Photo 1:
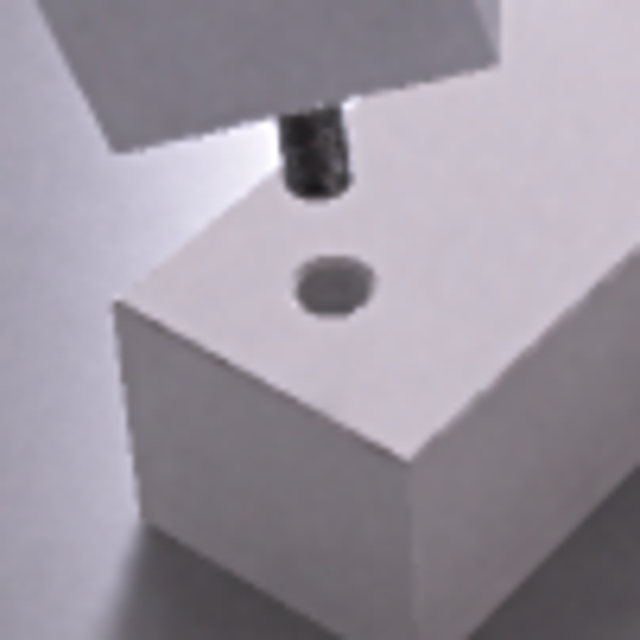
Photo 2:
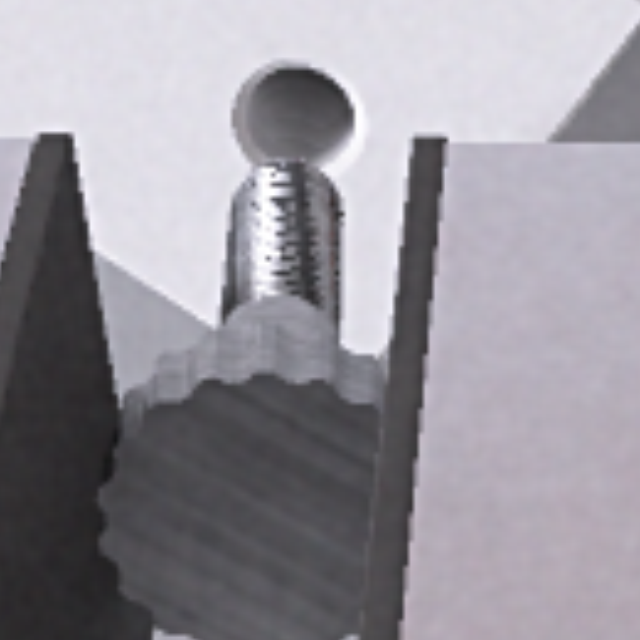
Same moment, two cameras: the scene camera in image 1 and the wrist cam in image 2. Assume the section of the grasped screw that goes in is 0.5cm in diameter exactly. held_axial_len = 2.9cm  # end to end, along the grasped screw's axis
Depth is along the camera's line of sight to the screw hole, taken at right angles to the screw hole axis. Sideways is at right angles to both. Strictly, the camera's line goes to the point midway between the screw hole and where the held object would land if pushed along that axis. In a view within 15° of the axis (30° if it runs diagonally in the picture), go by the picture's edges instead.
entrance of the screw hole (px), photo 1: (332, 286)
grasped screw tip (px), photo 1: (319, 177)
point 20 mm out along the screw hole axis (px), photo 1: (316, 64)
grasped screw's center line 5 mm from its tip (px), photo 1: (312, 125)
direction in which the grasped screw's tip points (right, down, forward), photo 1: [0.05, 0.66, 0.75]
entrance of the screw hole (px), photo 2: (299, 122)
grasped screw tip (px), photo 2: (287, 207)
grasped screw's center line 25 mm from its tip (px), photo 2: (271, 466)
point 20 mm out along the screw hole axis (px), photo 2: (245, 280)
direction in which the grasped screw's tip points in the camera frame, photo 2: [-0.13, -0.49, 0.86]
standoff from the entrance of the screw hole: 10.7 mm
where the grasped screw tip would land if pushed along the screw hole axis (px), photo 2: (313, 127)
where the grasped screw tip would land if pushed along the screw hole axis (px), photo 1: (328, 292)
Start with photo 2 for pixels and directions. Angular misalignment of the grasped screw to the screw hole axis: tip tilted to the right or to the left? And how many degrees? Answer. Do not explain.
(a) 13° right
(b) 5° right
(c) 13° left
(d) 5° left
d
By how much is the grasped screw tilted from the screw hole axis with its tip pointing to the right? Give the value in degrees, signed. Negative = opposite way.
-5
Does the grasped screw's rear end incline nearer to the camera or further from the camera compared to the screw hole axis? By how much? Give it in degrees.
0°
